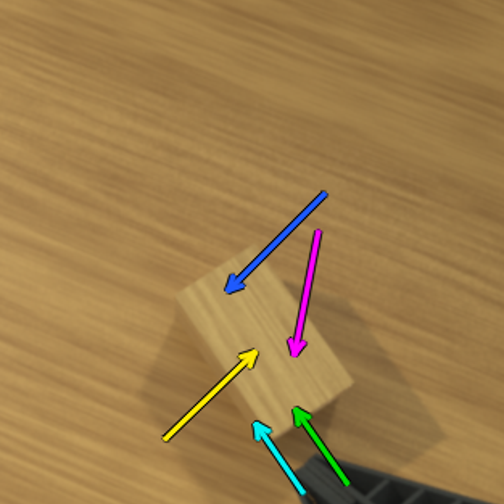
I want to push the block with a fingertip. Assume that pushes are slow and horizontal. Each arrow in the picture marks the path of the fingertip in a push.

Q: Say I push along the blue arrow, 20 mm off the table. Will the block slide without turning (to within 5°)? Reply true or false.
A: false
